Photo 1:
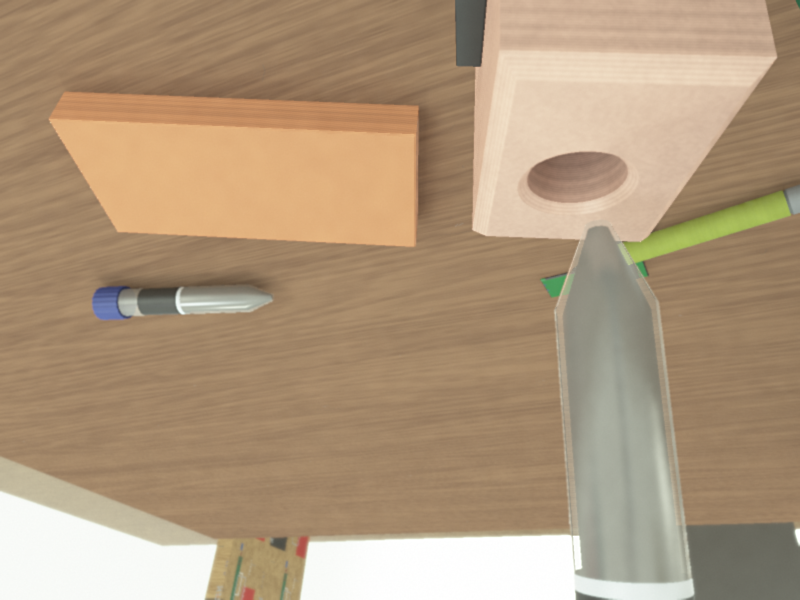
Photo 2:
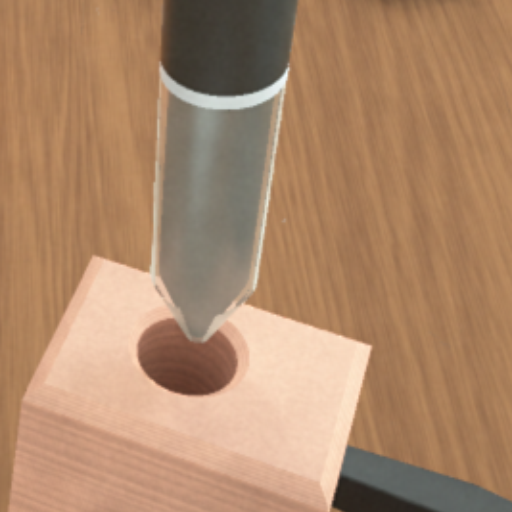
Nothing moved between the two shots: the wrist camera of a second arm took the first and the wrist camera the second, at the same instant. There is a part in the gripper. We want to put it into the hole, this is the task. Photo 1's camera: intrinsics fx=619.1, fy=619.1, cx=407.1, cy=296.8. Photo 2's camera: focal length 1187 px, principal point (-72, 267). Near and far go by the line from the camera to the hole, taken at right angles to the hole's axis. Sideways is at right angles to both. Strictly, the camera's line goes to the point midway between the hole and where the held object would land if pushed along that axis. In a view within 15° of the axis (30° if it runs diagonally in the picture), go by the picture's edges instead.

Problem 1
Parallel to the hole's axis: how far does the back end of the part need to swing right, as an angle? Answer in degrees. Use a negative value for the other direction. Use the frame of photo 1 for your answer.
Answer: -2

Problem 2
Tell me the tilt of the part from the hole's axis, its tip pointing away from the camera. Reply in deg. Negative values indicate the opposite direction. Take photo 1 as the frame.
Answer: -7

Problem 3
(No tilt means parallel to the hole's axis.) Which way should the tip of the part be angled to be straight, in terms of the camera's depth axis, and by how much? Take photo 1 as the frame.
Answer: Away from the camera, 7°

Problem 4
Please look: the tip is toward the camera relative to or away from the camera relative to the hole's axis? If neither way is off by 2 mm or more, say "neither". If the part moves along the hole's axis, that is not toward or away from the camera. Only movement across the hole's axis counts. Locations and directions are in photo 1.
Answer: neither
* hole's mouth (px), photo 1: (577, 186)
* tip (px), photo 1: (597, 224)
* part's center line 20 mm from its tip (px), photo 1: (610, 362)
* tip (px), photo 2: (197, 333)
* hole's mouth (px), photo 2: (188, 349)
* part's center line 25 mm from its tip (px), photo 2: (210, 205)
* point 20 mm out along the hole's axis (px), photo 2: (215, 254)
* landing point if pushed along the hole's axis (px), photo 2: (189, 363)
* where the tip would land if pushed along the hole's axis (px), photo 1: (594, 183)

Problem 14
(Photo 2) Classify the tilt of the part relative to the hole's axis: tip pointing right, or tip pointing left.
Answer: right

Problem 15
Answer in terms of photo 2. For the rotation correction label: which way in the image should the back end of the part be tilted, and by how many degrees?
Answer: Right, 6°
